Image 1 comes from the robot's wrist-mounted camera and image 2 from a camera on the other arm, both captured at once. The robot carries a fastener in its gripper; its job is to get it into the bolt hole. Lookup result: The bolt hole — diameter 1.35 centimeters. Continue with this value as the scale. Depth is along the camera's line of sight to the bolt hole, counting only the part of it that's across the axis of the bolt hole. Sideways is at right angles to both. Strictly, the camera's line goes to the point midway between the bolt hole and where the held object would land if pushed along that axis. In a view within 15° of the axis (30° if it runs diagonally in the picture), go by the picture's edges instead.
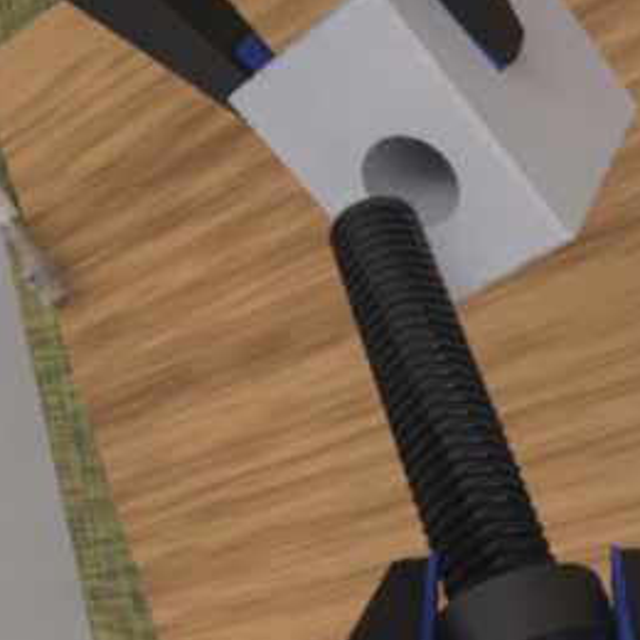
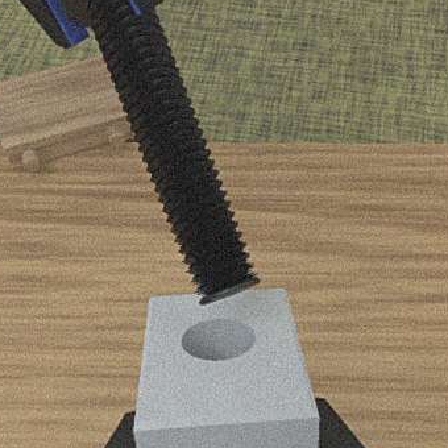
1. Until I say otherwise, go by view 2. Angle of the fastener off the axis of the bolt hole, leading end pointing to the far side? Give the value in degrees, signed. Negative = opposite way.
-33
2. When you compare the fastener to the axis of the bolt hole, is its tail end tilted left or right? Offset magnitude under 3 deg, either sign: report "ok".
left
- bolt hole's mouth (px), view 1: (410, 183)
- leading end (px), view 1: (373, 229)
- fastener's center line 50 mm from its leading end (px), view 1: (494, 562)
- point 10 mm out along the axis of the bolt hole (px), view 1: (382, 221)
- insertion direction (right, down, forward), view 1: [0.24, -0.60, 0.76]
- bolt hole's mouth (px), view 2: (218, 338)
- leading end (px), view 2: (230, 294)
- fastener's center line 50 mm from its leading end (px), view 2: (127, 29)
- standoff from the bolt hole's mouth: 8.8 mm
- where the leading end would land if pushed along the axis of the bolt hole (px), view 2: (233, 335)
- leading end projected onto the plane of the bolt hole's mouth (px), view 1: (398, 195)
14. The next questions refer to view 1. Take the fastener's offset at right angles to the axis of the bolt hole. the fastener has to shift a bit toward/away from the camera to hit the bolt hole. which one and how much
toward, 2.8 mm
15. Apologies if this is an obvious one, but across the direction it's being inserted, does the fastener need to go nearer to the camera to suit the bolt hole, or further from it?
nearer
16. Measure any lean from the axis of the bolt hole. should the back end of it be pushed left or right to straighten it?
left
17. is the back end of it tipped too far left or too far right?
right
